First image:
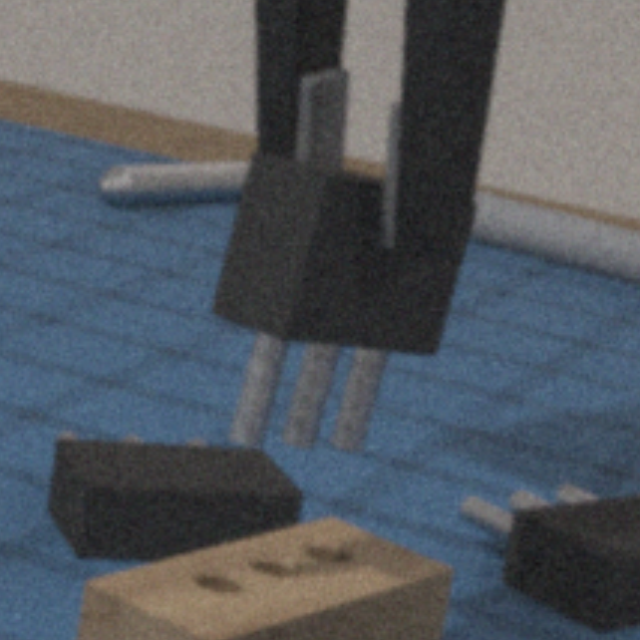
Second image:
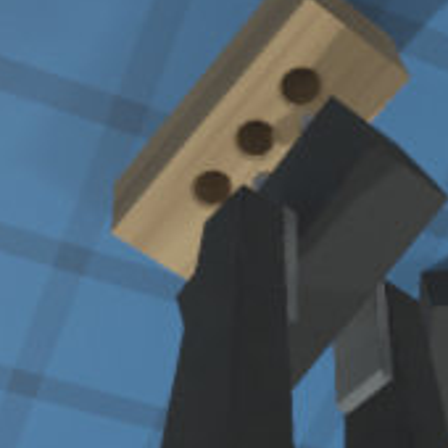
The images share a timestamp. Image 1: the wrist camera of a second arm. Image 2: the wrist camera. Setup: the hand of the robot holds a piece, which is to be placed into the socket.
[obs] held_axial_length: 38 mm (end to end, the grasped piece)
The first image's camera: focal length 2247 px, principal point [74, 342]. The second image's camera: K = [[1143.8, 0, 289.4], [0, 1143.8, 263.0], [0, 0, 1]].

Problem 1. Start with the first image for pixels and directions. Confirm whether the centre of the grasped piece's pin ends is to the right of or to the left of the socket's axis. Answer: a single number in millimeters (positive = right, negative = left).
0.0
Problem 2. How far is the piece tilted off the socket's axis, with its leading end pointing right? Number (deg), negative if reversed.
-6
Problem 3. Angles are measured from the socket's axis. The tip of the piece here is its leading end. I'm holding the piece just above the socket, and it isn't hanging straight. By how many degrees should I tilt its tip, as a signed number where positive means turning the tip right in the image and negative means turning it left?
6°
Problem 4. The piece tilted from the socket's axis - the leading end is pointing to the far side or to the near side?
Near side
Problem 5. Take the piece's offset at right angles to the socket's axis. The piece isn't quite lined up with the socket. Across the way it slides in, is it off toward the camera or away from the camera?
away
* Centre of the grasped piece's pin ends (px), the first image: [297, 444]
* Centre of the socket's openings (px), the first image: [276, 566]
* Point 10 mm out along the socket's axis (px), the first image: [287, 500]
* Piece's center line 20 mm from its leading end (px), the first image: [334, 307]
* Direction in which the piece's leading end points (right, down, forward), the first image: [-0.25, 0.96, 0.13]
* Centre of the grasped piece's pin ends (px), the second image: [265, 184]
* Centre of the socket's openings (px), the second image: [256, 139]
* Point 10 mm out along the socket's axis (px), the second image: [261, 166]
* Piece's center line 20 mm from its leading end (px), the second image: [292, 231]
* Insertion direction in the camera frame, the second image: [-0.10, -0.52, 0.85]
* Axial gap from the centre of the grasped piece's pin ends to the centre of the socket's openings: 18.0 mm
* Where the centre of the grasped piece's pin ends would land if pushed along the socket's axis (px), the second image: [257, 135]
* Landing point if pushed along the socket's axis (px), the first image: [276, 564]
